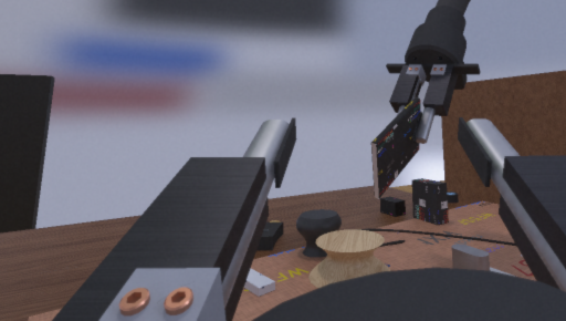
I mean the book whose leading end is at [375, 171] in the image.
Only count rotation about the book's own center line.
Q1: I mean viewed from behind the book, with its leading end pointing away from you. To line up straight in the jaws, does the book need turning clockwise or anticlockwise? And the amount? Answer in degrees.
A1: clockwise, 13°

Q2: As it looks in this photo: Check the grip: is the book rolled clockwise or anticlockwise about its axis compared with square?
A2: clockwise

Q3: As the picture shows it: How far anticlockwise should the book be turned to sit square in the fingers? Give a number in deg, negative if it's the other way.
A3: 13

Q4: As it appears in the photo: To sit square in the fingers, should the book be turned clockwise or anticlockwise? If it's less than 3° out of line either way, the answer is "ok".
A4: anticlockwise
